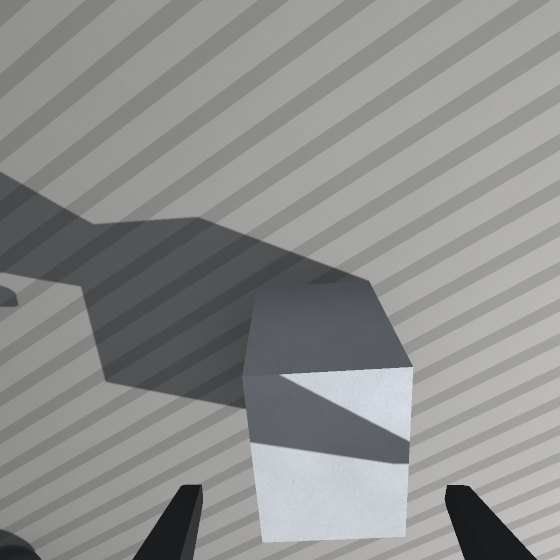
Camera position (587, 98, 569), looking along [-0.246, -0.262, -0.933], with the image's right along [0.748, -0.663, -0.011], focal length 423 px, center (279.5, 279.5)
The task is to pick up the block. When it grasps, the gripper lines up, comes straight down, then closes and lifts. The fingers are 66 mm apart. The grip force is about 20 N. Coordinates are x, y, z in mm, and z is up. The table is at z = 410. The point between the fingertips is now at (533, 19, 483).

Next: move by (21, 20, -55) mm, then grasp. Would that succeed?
Yes.

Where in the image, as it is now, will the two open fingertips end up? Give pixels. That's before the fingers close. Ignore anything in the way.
(231, 308) and (410, 308)

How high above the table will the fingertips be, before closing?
18 mm

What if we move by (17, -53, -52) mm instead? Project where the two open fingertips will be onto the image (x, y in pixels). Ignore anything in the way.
(346, 439) and (508, 439)
